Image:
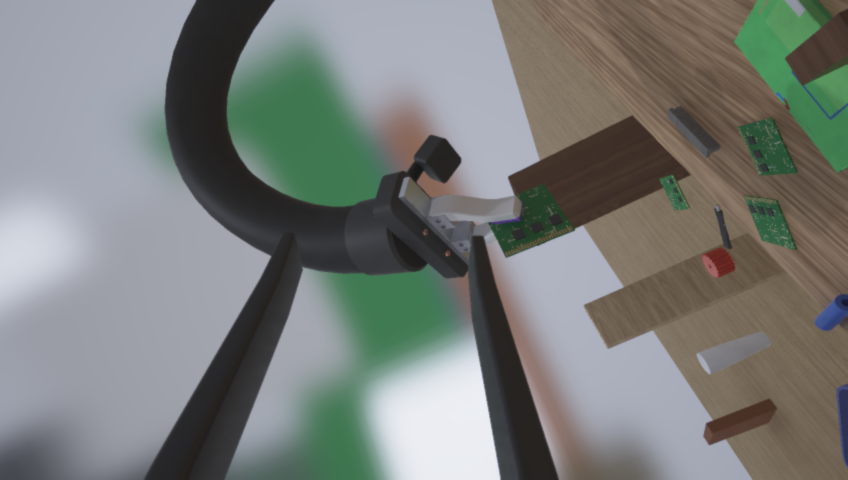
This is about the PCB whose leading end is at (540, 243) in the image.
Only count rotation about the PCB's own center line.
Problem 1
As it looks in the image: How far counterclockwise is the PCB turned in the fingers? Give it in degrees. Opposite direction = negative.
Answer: -16

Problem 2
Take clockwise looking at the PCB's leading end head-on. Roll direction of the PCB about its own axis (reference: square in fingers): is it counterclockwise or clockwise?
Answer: Clockwise
